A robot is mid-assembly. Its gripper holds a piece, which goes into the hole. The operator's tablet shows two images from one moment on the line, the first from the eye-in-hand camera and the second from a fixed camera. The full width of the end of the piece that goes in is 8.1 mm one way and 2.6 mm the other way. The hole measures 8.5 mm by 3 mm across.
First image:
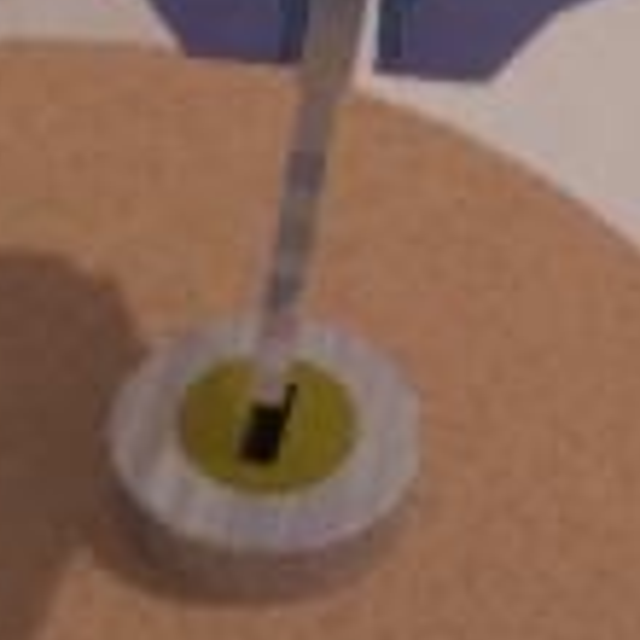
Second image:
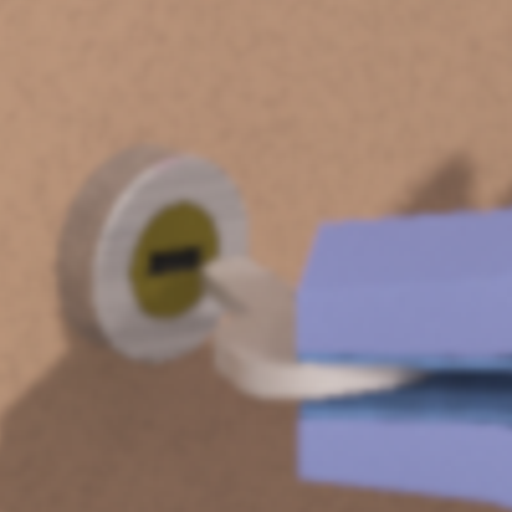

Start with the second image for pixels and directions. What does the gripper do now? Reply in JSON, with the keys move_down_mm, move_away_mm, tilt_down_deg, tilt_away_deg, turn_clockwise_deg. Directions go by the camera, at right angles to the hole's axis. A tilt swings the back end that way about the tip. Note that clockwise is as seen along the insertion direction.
{"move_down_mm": 1.2, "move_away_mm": -2.5, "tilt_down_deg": -8, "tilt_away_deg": 26, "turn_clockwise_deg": 8}
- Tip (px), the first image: (265, 396)
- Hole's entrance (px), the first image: (267, 422)
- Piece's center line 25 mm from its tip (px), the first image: (323, 69)
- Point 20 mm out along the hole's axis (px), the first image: (278, 234)
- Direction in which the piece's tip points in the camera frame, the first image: [-0.19, 0.95, 0.24]
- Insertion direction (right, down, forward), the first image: [-0.11, 0.75, 0.66]
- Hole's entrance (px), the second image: (174, 260)
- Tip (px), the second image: (229, 268)
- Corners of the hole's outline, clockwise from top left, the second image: (148, 252), (203, 243), (201, 269), (146, 277)
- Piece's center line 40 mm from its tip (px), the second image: (337, 358)
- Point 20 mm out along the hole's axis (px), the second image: (297, 303)
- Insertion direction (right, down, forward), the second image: [-0.70, -0.23, 0.67]
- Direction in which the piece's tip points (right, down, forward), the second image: [-0.31, -0.23, 0.92]
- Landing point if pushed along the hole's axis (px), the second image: (192, 255)
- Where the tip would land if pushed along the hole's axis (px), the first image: (262, 450)
